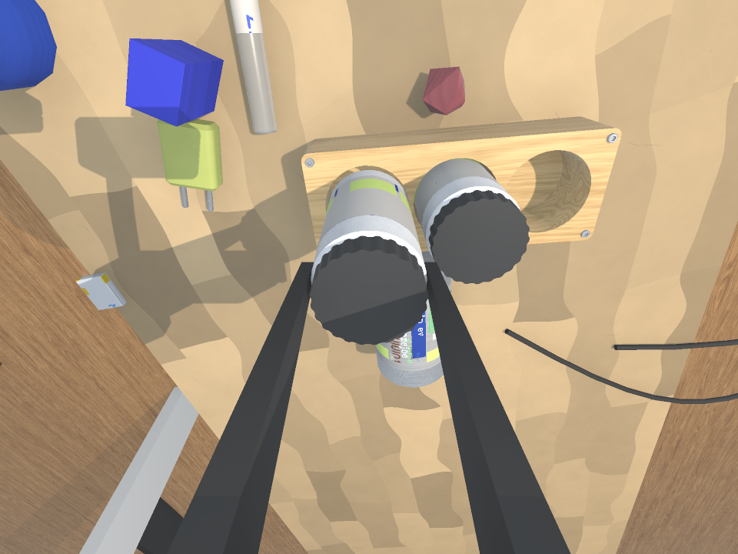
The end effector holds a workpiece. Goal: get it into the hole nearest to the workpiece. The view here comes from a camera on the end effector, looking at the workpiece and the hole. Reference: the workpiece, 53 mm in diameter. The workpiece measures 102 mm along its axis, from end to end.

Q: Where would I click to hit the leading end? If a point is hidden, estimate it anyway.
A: (368, 208)

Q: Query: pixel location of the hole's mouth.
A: (367, 207)

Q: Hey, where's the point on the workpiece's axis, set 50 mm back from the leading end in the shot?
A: (368, 243)

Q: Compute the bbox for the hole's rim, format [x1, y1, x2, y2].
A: [325, 165, 408, 244]

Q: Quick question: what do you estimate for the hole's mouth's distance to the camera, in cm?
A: 24.4 cm

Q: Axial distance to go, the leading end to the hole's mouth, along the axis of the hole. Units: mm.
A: 4 mm

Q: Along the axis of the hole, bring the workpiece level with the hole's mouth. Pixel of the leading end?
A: (368, 206)

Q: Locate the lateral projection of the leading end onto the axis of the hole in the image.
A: (367, 209)

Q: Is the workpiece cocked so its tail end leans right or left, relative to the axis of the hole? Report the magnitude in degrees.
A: 0 deg
